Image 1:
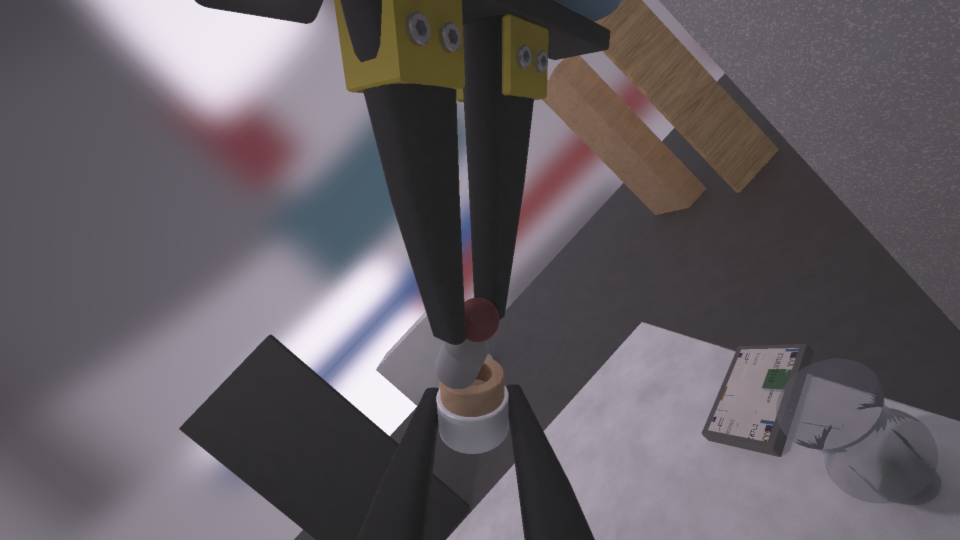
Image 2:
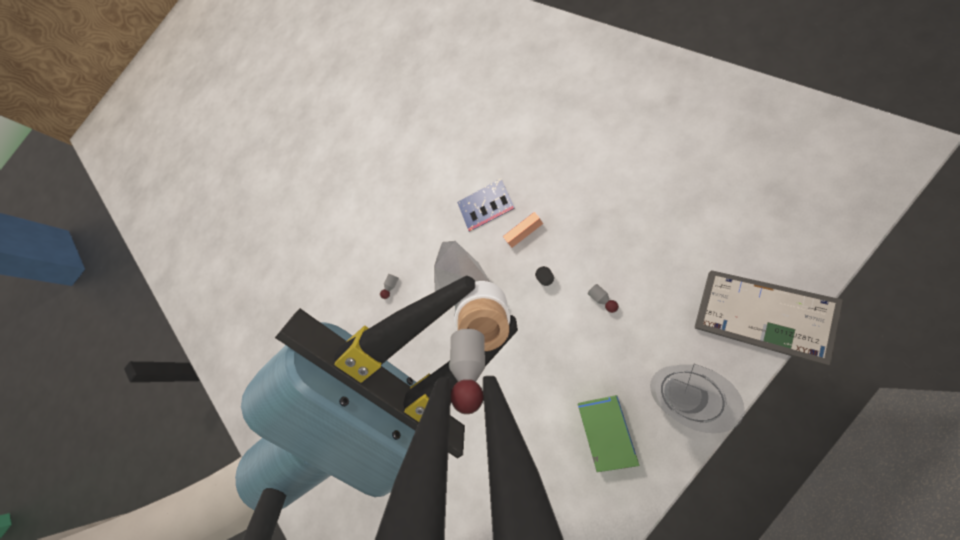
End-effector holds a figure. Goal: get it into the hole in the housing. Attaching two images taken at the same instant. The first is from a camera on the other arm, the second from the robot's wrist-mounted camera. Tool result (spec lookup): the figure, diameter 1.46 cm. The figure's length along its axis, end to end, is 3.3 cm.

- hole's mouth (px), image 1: (471, 372)
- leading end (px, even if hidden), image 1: (455, 370)
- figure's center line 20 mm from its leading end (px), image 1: (471, 332)
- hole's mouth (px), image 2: (483, 330)
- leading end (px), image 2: (467, 336)
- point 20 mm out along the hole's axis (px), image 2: (485, 359)
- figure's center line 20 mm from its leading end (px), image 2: (467, 381)
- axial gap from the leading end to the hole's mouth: 4.6 mm
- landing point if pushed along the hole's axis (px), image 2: (467, 330)
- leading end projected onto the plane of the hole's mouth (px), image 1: (456, 382)
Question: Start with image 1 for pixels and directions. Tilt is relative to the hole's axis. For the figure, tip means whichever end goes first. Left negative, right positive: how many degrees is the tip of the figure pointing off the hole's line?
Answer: -17°
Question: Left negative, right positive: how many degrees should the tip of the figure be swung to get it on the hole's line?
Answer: 17°
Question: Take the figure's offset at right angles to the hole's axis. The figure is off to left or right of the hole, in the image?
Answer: Left
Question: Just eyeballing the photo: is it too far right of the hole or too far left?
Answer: It's too far left.
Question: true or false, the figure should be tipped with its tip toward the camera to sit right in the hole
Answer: true
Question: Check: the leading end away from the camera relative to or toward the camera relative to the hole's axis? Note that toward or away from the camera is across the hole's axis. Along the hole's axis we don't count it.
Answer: toward
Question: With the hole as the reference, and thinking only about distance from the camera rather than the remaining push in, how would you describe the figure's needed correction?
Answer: Further from the camera
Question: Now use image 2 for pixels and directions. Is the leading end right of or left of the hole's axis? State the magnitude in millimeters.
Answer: 7.1 mm left
